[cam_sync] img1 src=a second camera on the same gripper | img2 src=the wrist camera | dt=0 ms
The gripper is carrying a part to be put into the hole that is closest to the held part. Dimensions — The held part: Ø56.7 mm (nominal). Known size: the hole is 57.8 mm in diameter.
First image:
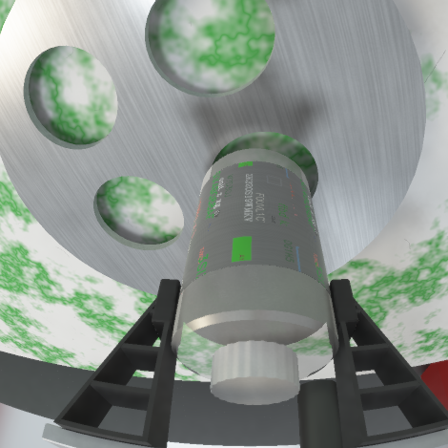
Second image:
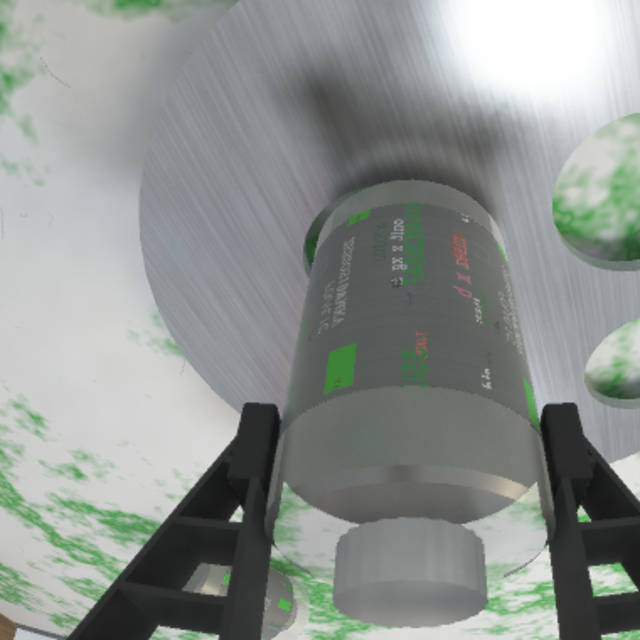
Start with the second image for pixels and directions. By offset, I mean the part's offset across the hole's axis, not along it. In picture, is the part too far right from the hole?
Yes

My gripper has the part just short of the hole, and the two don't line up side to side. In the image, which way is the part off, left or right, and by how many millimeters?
Right, 4.8 mm

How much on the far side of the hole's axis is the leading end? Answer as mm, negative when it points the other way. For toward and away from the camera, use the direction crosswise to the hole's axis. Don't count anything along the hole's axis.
-5.2

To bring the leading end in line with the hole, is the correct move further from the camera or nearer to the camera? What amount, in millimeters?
further, 5.2 mm
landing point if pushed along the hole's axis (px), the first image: [255, 188]
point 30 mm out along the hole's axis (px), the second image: [392, 330]
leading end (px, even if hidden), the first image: [255, 193]
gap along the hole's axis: 4.4 mm
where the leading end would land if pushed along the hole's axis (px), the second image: [410, 249]
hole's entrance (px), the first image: [264, 181]
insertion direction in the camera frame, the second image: [0.00, -0.62, 0.79]
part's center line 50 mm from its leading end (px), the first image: [255, 265]
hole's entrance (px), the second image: [394, 262]
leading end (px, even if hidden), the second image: [410, 258]
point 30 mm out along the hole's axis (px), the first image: [265, 217]
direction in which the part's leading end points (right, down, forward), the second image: [0.00, -0.61, 0.80]

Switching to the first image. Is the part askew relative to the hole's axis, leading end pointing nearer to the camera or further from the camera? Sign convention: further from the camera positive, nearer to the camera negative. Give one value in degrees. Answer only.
-1

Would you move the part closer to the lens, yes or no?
Yes

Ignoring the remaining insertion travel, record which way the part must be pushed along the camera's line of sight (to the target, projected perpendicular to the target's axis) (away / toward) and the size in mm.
Toward, 4.9 mm
